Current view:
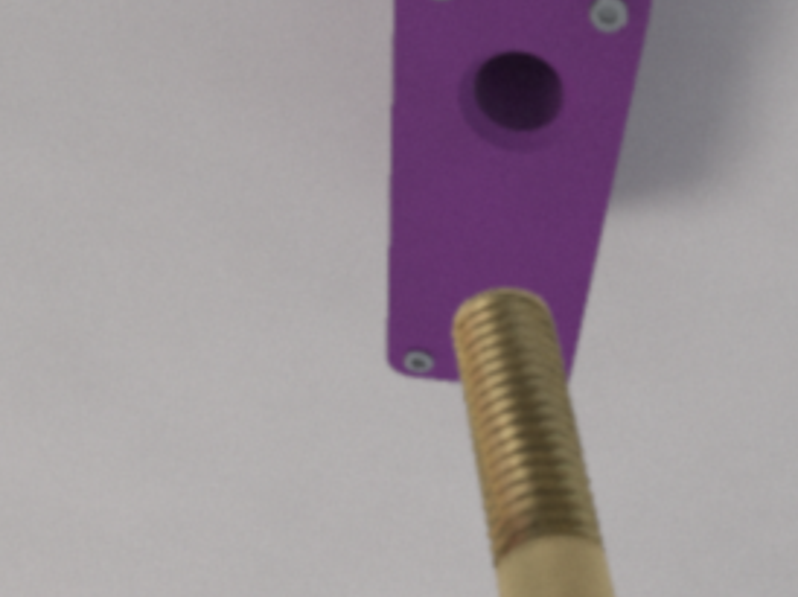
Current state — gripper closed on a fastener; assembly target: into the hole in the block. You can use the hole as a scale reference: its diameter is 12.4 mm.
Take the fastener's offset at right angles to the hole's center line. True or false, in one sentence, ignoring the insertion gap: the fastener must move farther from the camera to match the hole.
True, it must move farther from the camera.

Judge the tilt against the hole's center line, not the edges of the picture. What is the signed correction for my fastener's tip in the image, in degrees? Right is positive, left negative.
9.5°

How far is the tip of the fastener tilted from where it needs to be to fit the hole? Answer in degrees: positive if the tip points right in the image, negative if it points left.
-9.5°

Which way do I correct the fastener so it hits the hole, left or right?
right

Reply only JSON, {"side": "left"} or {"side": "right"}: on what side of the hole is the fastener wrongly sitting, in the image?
{"side": "left"}

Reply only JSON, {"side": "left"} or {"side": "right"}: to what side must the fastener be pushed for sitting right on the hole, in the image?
{"side": "right"}
